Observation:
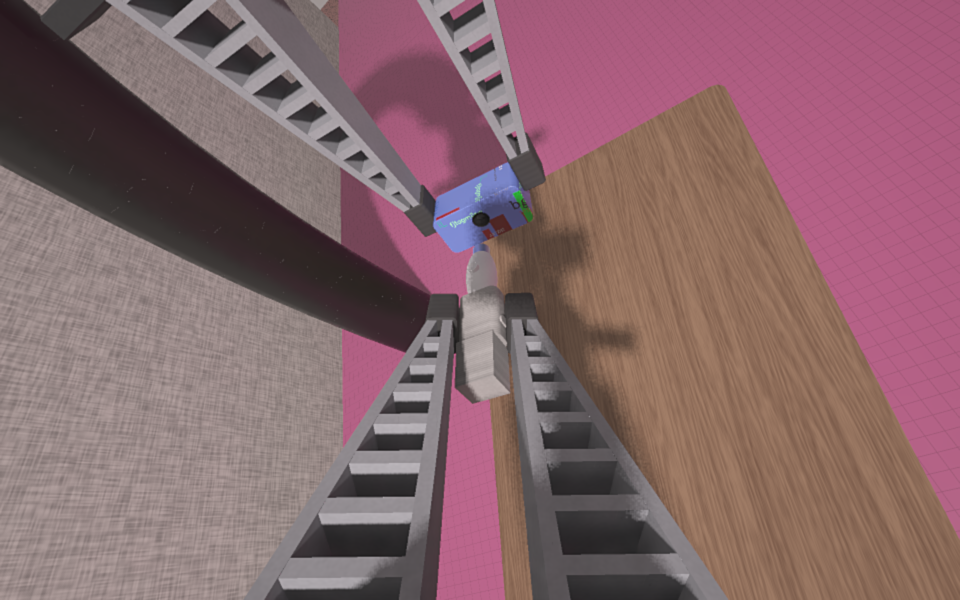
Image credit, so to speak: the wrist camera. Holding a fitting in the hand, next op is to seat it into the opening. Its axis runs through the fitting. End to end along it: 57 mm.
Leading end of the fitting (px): (481, 249)
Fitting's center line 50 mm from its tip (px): (482, 366)
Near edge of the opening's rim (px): (480, 212)
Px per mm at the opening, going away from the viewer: 2.3
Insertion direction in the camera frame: [-0.01, -0.73, 0.68]
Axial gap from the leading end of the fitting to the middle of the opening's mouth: 9.5 mm
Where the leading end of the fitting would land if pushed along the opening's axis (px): (481, 233)

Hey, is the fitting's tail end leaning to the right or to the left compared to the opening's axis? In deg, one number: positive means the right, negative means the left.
-0.2

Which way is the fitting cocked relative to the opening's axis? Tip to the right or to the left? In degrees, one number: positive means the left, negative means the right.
-0.2

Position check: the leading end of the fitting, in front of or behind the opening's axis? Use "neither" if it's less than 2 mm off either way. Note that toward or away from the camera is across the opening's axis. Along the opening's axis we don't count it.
Behind

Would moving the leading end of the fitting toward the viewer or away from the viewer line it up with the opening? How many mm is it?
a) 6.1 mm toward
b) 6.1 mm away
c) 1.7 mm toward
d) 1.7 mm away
a
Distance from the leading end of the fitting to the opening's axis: 6.1 mm
